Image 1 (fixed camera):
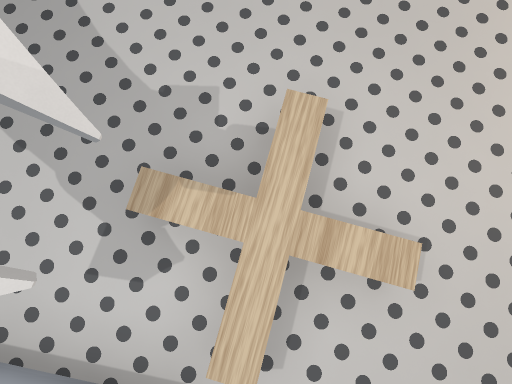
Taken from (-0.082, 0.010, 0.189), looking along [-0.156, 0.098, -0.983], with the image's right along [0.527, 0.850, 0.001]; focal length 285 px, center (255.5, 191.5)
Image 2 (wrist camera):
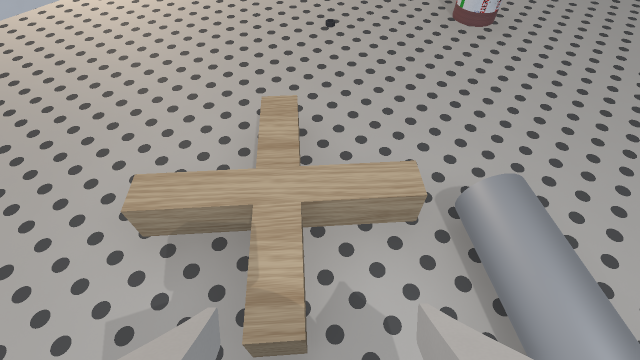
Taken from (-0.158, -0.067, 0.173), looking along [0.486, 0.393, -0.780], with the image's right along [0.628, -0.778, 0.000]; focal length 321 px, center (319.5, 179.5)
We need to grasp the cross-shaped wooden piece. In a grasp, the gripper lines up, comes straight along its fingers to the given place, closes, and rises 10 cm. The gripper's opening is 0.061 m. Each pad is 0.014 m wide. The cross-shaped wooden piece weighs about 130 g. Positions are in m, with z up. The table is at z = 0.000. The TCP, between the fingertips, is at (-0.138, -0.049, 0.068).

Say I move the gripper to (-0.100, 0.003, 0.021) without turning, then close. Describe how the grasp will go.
It's held firmly, and lifts cleanly.
